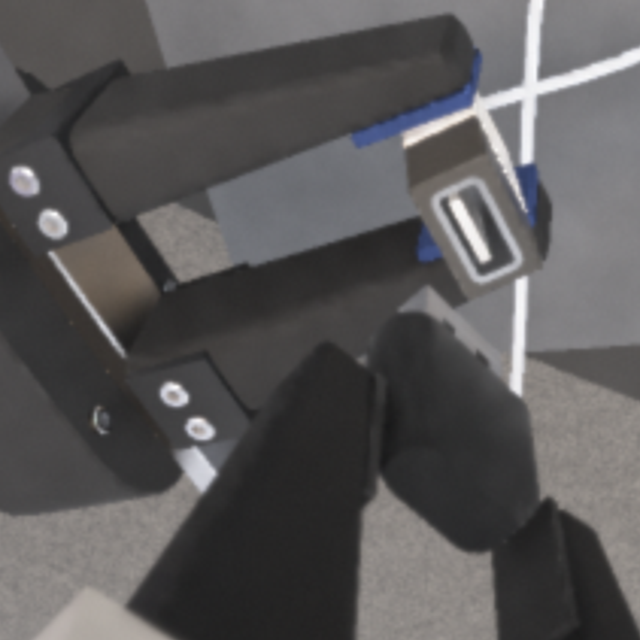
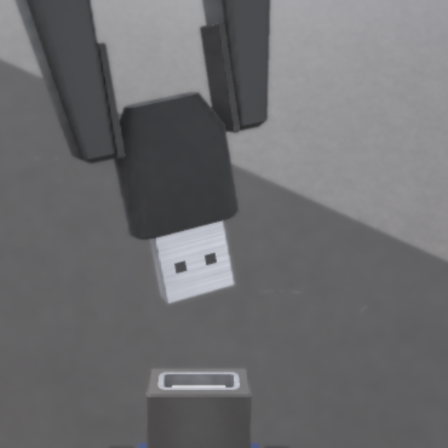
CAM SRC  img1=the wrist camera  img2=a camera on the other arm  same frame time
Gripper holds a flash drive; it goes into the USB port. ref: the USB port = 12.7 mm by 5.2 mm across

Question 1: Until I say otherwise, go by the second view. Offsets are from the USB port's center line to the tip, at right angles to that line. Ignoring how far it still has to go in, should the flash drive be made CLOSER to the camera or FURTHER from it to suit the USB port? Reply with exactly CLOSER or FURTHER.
FURTHER

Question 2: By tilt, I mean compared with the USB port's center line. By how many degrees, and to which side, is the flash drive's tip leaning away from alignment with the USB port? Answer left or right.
10 degrees, right

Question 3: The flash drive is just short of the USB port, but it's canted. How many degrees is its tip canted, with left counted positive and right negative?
-10°

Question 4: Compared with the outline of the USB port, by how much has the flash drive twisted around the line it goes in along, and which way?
Anticlockwise, 18°.

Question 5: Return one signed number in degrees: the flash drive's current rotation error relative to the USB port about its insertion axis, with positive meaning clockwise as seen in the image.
-18

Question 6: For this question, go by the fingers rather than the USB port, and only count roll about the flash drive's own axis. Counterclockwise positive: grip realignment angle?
+6°

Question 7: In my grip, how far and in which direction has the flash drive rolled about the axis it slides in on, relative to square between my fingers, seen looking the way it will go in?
6° clockwise
